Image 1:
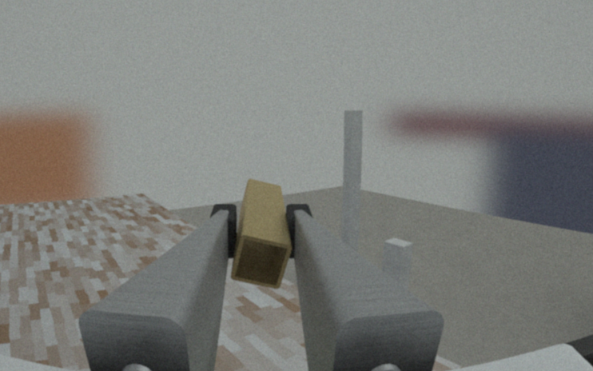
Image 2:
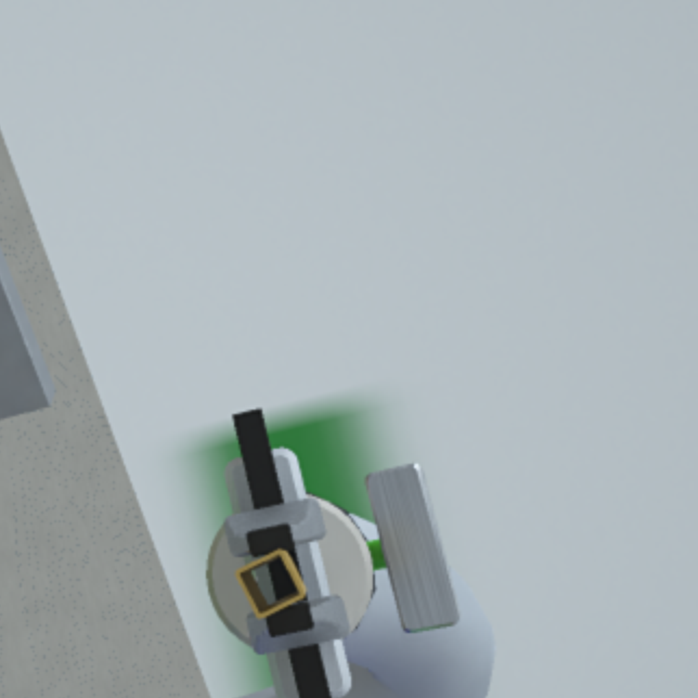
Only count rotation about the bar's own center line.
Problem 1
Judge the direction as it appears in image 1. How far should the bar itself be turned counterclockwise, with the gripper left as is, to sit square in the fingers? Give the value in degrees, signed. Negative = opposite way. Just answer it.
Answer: 14
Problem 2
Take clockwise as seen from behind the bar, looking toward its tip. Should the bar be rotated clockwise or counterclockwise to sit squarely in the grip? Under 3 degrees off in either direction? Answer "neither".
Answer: Counterclockwise
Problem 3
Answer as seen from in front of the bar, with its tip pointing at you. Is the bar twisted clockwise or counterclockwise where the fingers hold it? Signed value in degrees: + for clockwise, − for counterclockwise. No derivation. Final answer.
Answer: -14
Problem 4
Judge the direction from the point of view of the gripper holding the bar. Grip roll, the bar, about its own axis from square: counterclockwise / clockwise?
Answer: Clockwise
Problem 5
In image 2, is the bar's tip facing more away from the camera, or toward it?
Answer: Toward
